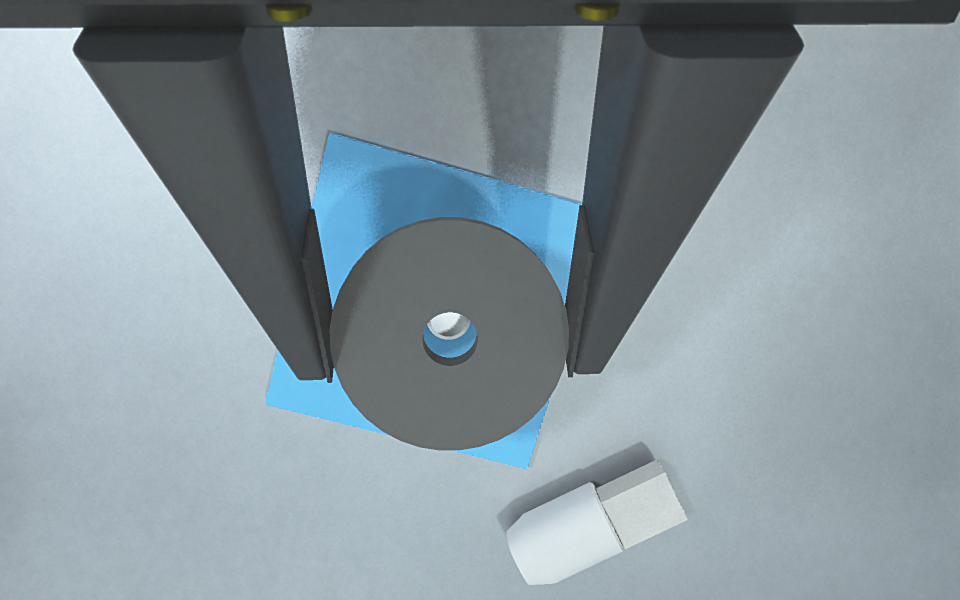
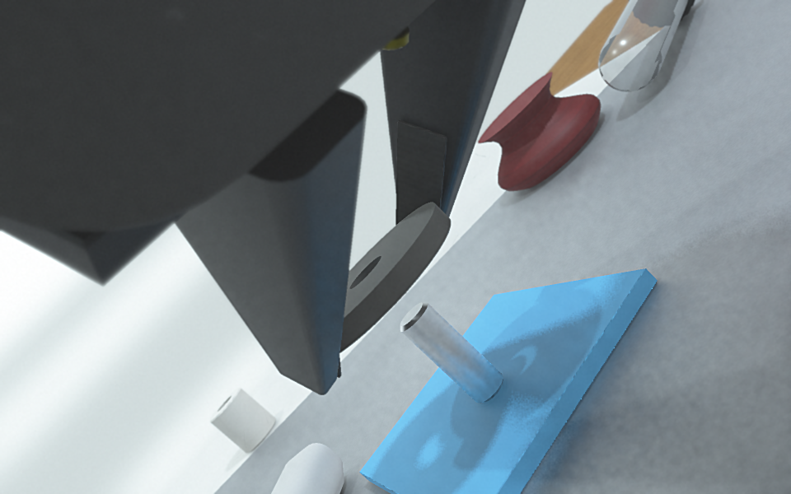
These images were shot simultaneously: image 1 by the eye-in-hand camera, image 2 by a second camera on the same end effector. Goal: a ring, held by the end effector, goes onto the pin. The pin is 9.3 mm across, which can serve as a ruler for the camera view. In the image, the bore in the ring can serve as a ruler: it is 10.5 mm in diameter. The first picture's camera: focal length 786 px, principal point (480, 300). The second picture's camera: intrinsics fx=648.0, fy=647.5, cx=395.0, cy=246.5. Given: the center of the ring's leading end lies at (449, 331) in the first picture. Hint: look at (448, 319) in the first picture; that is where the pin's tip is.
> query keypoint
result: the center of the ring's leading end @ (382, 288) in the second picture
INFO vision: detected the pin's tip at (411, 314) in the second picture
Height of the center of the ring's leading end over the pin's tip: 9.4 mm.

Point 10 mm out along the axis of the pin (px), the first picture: (448, 332)
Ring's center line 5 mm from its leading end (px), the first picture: (450, 338)
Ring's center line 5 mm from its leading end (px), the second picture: (366, 273)
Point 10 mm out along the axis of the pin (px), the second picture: (381, 285)
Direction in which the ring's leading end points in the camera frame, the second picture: [0.71, 0.68, 0.16]
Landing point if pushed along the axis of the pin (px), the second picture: (410, 315)
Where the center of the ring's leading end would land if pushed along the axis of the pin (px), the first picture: (449, 319)
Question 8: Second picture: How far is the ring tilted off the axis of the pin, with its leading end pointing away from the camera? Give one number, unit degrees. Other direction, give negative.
0
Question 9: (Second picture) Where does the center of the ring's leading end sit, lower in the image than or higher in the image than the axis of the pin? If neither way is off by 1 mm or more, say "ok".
ok
